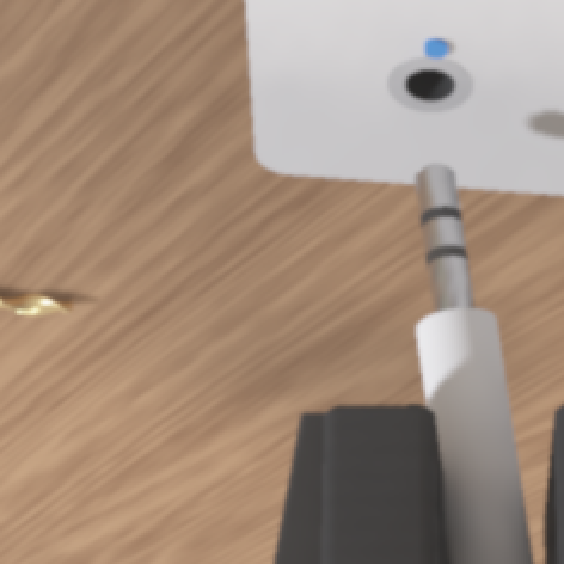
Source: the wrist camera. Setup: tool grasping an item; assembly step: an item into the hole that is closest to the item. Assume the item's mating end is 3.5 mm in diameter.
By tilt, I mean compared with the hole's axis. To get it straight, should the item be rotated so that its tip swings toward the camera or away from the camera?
Away from the camera
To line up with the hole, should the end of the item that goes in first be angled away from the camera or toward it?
away
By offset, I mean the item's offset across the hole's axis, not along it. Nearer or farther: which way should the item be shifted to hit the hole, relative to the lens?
Nearer
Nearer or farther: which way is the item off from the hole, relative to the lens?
Farther
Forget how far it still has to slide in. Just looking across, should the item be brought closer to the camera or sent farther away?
closer
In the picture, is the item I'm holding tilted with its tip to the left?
Yes
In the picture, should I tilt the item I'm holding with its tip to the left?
No
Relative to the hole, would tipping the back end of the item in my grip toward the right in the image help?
No
